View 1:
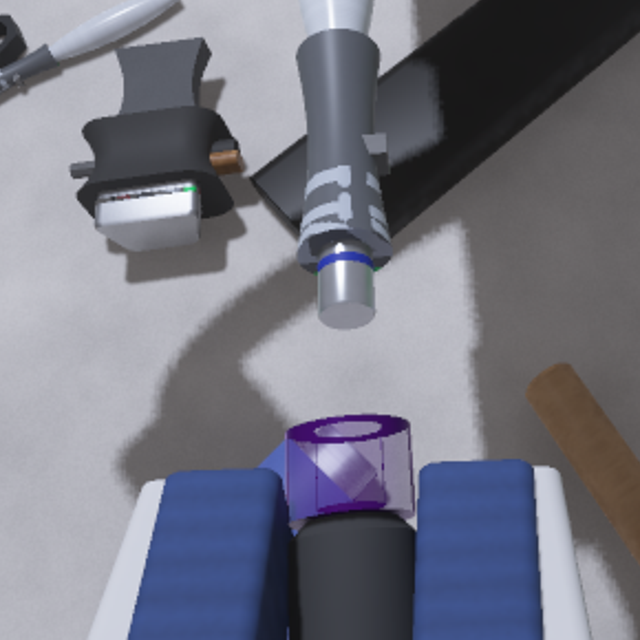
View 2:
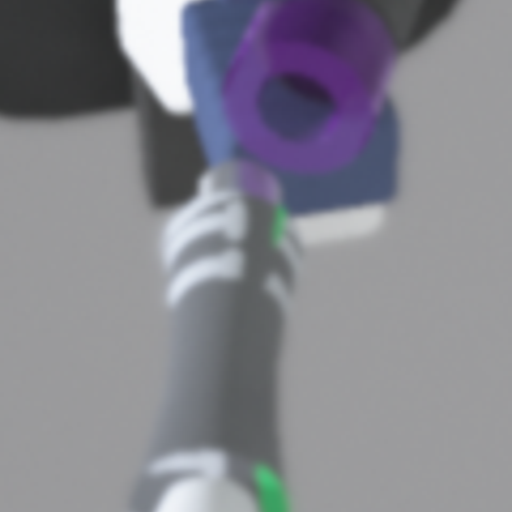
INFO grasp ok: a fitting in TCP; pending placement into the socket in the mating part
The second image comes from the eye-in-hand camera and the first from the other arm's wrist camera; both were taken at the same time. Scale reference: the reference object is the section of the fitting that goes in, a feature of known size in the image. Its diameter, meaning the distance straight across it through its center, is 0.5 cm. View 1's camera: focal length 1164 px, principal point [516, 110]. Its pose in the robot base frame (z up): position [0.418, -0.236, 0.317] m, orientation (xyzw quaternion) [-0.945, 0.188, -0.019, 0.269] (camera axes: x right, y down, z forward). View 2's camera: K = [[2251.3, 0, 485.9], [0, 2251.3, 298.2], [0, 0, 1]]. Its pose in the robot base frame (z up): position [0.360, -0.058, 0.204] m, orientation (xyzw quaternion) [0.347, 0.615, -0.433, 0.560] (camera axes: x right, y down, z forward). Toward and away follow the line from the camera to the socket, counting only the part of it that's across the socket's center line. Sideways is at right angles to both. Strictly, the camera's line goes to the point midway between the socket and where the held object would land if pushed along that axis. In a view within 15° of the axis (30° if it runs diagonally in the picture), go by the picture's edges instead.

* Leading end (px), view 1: [347, 316]
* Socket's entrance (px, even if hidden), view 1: [348, 429]
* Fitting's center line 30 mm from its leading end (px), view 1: [338, 59]
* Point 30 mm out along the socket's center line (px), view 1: [334, 116]
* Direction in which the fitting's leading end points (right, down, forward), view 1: [0.12, 0.78, -0.62]
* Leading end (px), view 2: [240, 190]
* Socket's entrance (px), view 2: [297, 108]
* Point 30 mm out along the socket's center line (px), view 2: [175, 390]
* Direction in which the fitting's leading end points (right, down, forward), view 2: [-0.03, -0.61, 0.79]
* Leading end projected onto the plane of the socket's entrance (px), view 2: [275, 112]
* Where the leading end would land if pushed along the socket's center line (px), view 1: [352, 425]
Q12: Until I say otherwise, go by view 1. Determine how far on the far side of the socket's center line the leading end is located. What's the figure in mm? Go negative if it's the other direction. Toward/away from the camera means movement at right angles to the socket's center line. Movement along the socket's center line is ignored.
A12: -1.5
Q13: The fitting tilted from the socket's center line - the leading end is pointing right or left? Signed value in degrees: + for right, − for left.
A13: -1
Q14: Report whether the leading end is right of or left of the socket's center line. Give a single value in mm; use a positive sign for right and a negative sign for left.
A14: 0.3
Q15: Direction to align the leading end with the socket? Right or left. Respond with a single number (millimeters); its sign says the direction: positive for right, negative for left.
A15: -0.3
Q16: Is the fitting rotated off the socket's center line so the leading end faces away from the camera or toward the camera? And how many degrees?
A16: Toward, 11°
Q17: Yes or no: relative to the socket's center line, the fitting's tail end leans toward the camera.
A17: No
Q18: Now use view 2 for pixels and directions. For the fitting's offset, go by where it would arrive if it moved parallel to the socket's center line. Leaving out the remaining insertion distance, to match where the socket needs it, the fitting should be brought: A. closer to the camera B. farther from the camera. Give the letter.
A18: A
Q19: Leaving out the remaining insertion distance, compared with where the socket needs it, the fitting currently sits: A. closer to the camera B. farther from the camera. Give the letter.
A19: B
